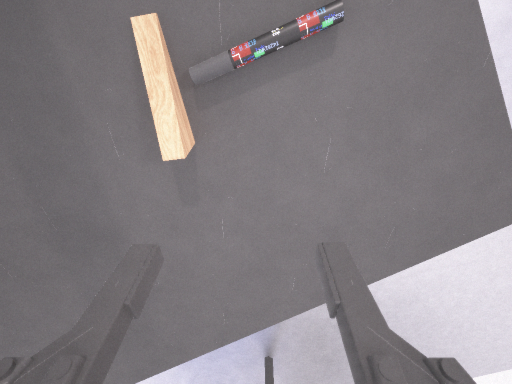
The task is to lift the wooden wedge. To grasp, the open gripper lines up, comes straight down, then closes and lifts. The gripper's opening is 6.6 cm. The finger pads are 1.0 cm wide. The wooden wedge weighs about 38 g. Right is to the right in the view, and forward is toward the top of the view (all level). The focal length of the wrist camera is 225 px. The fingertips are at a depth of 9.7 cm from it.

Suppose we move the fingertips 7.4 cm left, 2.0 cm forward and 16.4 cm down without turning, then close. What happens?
It's held firmly, and lifts cleanly.

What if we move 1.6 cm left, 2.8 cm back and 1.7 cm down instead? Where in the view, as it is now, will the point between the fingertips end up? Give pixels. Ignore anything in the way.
(214, 263)

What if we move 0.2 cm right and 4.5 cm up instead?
(233, 382)
